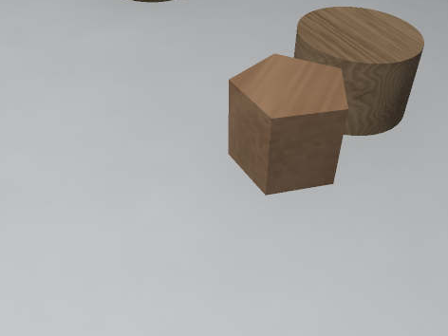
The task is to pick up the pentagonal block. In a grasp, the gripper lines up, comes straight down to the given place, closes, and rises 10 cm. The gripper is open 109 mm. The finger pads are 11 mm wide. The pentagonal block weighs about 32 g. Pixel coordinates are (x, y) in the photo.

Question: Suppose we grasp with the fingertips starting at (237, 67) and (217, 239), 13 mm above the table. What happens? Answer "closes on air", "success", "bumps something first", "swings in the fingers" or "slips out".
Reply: slips out
